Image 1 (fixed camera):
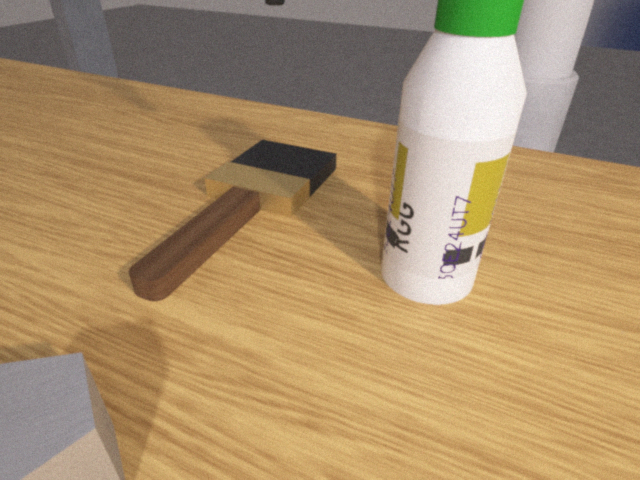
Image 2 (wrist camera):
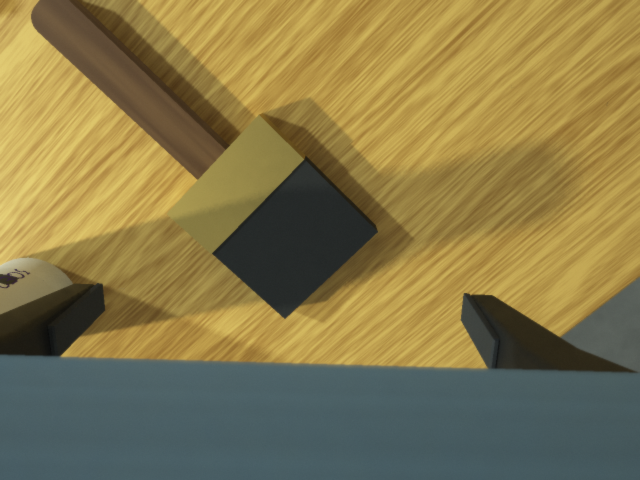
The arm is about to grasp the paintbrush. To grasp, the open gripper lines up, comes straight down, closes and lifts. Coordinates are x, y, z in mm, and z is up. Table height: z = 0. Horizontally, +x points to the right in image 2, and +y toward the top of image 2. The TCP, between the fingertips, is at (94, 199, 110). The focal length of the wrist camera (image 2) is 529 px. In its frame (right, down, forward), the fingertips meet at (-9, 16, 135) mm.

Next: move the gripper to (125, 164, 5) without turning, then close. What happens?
A finger hits the paintbrush on the way in.

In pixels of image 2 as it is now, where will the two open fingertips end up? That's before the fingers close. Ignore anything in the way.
(270, 280) and (466, 285)

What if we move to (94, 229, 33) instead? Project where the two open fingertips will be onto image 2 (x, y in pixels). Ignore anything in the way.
(178, 146) and (418, 152)
